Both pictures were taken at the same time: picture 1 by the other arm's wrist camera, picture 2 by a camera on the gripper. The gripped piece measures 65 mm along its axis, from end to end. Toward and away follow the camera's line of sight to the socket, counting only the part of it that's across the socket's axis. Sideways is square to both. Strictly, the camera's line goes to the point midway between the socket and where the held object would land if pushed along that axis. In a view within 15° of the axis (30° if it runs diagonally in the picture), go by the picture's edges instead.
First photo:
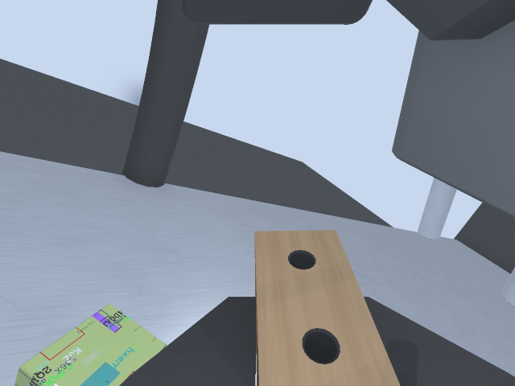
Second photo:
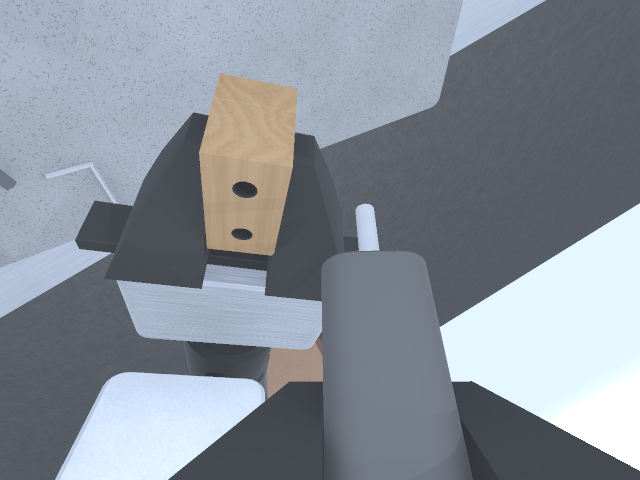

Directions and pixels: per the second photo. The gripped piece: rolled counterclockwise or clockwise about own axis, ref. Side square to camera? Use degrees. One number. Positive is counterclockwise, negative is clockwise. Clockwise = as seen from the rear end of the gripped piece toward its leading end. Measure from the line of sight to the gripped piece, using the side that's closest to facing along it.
-7

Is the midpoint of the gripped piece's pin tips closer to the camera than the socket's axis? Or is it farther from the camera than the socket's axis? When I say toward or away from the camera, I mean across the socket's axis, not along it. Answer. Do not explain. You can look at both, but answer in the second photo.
Farther

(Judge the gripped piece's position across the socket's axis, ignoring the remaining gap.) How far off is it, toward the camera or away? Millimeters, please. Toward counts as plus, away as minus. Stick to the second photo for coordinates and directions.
-1.0 mm

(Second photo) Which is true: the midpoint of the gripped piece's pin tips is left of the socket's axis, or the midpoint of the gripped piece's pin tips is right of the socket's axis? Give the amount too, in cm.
3.05 cm right

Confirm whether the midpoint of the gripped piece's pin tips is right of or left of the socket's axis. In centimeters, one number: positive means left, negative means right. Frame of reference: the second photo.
-3.05

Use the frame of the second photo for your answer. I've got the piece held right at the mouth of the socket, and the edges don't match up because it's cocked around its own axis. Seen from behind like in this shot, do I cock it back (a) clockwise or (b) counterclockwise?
a

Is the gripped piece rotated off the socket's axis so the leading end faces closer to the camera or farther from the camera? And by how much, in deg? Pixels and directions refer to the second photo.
3° farther
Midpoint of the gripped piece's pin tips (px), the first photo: (466,263)
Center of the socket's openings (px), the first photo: (309,295)
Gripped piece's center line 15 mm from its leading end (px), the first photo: (495,193)
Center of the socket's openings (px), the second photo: (243,214)
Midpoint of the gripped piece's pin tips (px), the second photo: (361,232)
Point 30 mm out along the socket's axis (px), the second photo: (226,327)
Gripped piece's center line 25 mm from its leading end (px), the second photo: (370,324)
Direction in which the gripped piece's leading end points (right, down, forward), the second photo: [-0.01, -0.81, 0.59]
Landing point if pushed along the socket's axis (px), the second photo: (360,220)
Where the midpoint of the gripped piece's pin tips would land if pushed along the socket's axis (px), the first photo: (458,277)
